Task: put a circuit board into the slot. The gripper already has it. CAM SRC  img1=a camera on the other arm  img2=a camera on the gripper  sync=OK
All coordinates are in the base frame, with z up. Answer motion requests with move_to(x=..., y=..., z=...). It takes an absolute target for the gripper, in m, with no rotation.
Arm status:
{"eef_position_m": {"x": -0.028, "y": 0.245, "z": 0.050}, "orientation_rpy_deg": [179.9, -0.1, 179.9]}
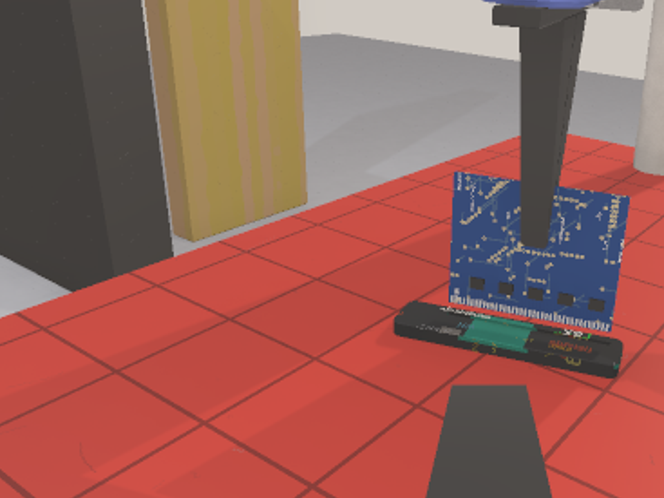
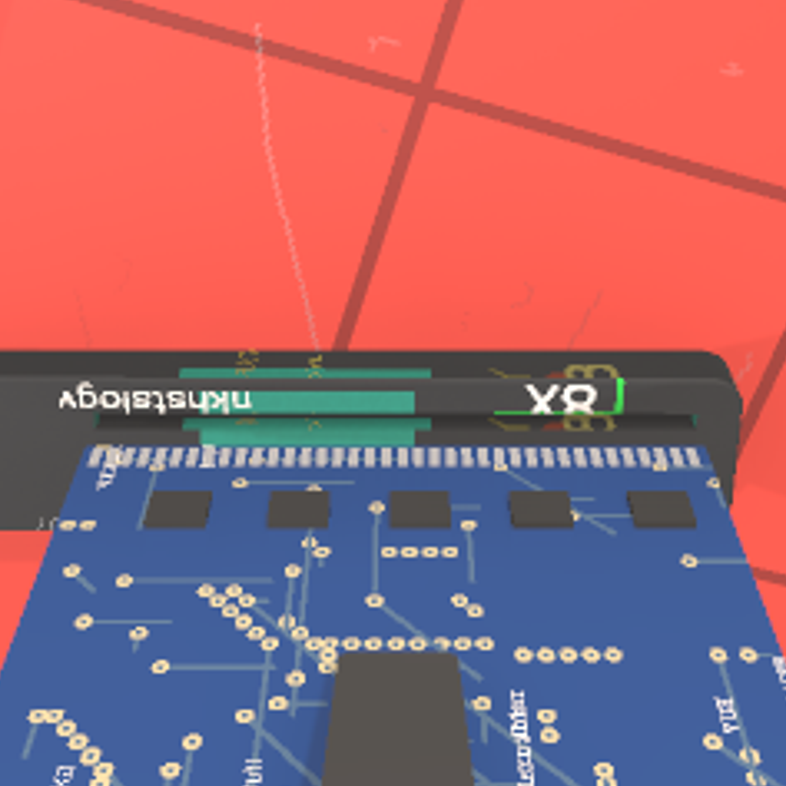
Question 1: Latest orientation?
[179.9, -0.1, 179.9]
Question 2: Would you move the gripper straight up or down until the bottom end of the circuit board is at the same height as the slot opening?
move_to(x=-0.028, y=0.245, z=0.044)
